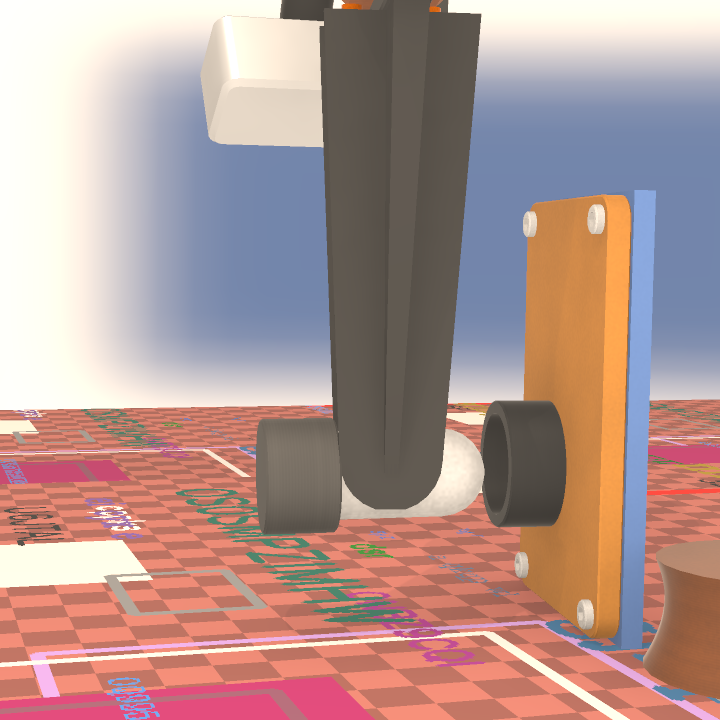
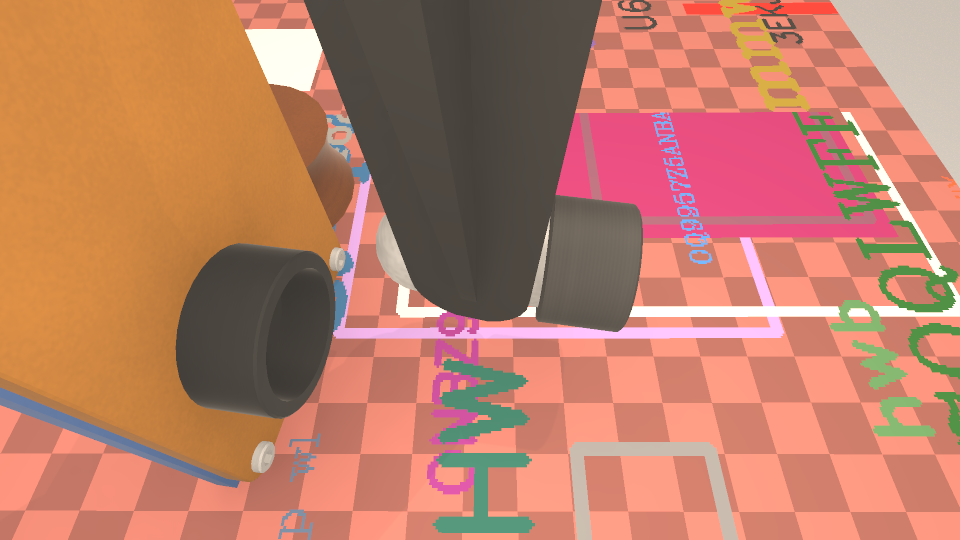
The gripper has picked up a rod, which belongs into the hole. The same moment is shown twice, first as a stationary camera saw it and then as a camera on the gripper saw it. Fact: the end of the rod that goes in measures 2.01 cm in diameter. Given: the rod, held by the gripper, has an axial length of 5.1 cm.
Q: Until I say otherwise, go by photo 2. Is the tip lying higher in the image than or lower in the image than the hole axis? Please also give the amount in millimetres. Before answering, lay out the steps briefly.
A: Tip at (378,237), hole at (302,333)
Gap along the axis ≈ 9.0 mm
Pushed straight in, it lands at (337,232)
Its miss has a component of 104.1 px up in the image
Scale that way ≈ 5.04 px/mm
Offset = 104.1 / 5.04 = 20.7 mm
Final answer: higher, 20.7 mm
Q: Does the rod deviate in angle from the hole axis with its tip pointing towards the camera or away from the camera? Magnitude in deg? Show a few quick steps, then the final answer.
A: Tip at (378,237)
50 mm back along its center line: (620,267)
If it were straight, that would be at (621,265)
The difference has a component of 0.8 px away from the camera
At about 1.06 px/mm, that's 0.8 / 1.06 = 0.8 mm
Its tail end leans asin(0.8 / 50) = 1° that way, so its tip points towards the camera
Final answer: towards, 1°
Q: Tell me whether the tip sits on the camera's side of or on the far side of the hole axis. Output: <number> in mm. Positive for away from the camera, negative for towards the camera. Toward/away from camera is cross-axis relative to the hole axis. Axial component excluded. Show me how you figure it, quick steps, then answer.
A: Photo 2: tip at (378,237), hole at (302,333)
Photo 1: tip at (482,470), hole at (495,463)
Let g be the gap along the axis, d the offset away from photo 2's camera, and s the offset downward in photo 2
s ≈ -20.7 mm
In photo 2 it looks 11.2 mm out along the axis: 0.91 g + 0.41 d + 0.05 s = 11.2
In photo 1 it looks 1.7 mm across the axis (down is positive): 0.93 d + 0.36 s = 1.7
Solving: g = 9.0 mm, d = 9.8 mm
Final answer: 9.8
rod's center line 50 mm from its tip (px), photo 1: (265,476)
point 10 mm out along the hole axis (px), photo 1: (455,463)
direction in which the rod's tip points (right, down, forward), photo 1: [0.99, -0.01, 0.16]
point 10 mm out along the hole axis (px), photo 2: (353,340)
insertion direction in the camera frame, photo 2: [-0.99, -0.12, 0.08]
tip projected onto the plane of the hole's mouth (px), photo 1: (520,470)
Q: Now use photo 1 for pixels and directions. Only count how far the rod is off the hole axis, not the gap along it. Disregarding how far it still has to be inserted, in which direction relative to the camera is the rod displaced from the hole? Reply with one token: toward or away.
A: toward
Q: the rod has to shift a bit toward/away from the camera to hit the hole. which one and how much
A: away, 22.7 mm
